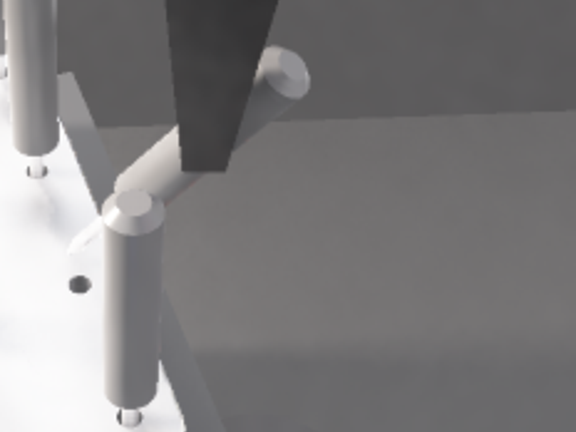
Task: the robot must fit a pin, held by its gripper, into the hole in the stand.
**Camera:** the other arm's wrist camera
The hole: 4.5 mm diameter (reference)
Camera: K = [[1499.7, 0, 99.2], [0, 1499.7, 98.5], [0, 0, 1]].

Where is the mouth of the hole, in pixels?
(79, 284)

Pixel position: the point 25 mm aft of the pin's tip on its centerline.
(137, 195)

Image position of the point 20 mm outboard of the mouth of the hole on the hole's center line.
(78, 213)

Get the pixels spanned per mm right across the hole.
5.3

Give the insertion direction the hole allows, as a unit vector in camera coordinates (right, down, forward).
[0.00, 0.72, 0.69]

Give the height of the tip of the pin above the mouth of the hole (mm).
2

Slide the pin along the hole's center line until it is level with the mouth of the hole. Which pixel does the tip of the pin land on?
(68, 259)

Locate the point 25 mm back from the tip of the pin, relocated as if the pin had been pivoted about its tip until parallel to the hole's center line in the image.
(65, 161)

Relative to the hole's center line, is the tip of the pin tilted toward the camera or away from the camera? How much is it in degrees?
13° away

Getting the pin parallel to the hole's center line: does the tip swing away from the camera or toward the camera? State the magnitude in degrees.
13° toward

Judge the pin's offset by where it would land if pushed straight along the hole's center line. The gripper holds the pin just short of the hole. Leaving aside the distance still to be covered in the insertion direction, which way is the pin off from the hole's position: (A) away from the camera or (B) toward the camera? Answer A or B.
A

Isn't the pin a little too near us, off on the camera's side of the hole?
No

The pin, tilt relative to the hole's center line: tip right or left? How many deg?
30° left

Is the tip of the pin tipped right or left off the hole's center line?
left

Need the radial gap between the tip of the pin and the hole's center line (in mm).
6
